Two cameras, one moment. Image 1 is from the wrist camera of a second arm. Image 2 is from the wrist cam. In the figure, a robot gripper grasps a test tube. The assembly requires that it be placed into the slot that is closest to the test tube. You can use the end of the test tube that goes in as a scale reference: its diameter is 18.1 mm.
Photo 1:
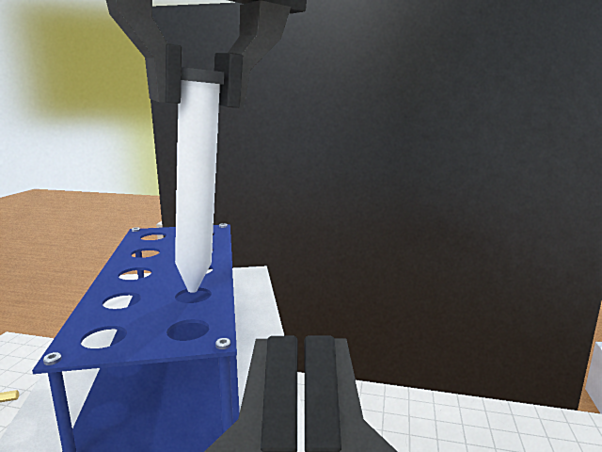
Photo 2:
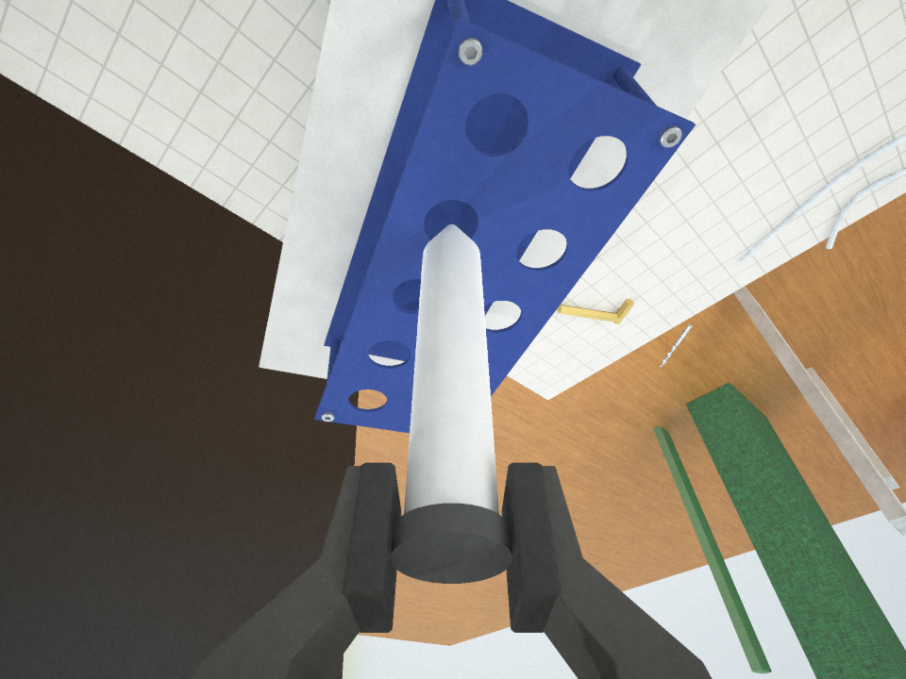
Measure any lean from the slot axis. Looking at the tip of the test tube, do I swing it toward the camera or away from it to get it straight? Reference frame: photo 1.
Toward

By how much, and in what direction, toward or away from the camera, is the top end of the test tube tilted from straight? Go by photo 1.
3° toward the camera

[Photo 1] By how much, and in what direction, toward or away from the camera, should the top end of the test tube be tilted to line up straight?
3° away from the camera

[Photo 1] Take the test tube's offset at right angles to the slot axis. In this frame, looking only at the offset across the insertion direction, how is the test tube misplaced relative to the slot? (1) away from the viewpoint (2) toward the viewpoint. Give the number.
1

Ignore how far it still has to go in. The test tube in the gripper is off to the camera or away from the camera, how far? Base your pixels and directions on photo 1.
Away from the camera, 1.0 mm.

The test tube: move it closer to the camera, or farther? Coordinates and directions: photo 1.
Closer

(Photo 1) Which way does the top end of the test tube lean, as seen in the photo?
Right
